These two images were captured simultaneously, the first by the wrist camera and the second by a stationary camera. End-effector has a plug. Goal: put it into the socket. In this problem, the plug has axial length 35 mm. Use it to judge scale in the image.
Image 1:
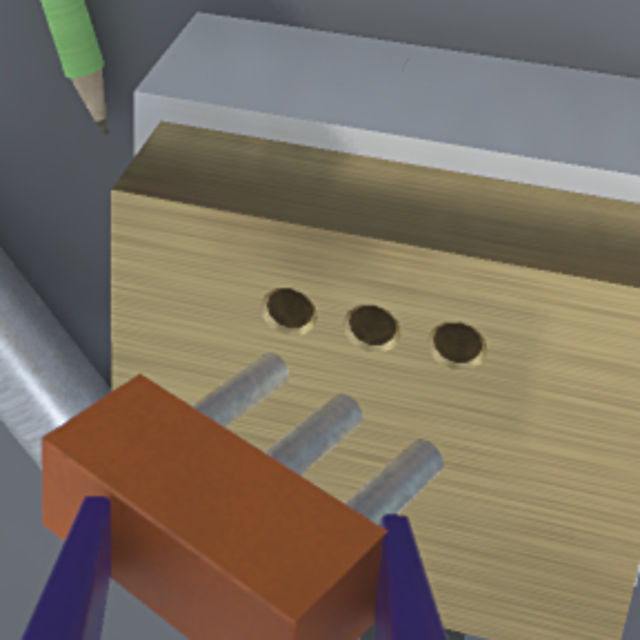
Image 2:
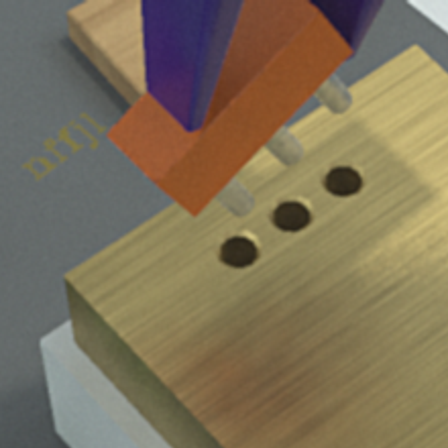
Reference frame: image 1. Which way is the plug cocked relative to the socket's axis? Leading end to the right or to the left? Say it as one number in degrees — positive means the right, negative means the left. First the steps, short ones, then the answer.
Leading end at (347, 410)
30 mm back along its center line: (188, 541)
If it were straight, that would be at (293, 597)
The difference has a component of 118.5 px to the left
At about 9.28 px/mm, that's 118.5 / 9.28 = 12.8 mm
Its tail end leans asin(12.8 / 30) = 25° that way, so its leading end points to the right
Answer: 25
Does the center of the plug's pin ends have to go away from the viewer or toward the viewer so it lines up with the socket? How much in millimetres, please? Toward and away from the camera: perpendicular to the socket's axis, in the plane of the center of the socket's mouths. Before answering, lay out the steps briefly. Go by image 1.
Image 1: leading end at (347, 410), socket at (371, 328)
Image 2: leading end at (290, 152), socket at (291, 213)
Let g be the gap along the axis, d the offset away from image 1's camera, and s the offset to the right in image 1
s ≈ 0.0 mm
In image 1 it looks 10.7 mm out along the axis: 0.62 g + 0.79 d = 10.7
In image 2 it looks 10.3 mm out along the axis: 0.58 g - 0.7 d + 0.42 s = 10.3
Solving: g = 17.5 mm, d = -0.2 mm
Answer: Away, 0.2 mm
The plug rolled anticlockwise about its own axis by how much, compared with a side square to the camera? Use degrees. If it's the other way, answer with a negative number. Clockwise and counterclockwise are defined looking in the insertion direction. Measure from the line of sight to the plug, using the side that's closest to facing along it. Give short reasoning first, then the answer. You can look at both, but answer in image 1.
Across its leading end, its midline runs from (262, 361) to (442, 465)
Square to the camera, that would run from (279, 321) to (419, 503)
So it's rolled about 32° anticlockwise
Answer: 32
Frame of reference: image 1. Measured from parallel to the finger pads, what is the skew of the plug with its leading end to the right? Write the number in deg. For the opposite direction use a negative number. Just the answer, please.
38
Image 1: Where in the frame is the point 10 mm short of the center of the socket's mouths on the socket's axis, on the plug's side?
(358, 374)
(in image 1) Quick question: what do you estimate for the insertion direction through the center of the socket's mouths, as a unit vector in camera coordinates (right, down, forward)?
[0.26, -0.40, 0.88]
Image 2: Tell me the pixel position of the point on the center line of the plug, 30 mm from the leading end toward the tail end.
(223, 86)
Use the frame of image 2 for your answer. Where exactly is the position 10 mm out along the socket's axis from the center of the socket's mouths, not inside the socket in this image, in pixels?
(291, 179)
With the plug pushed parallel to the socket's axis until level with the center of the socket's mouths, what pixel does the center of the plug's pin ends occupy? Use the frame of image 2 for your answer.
(290, 212)
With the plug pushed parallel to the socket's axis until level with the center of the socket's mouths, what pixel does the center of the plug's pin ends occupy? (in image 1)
(371, 327)
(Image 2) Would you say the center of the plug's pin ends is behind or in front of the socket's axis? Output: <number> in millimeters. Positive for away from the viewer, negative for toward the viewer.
0.1
